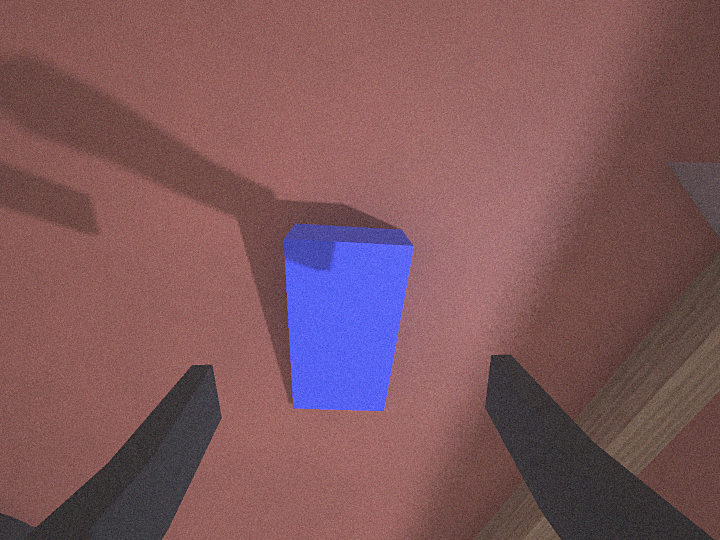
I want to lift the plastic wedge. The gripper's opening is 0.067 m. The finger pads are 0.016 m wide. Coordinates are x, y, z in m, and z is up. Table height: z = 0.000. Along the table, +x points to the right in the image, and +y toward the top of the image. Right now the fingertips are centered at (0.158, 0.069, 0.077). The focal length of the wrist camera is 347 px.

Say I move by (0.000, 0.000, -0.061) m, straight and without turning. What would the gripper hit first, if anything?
Nothing

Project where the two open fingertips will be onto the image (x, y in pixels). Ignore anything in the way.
(270, 295) and (431, 290)

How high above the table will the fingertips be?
0.016 m
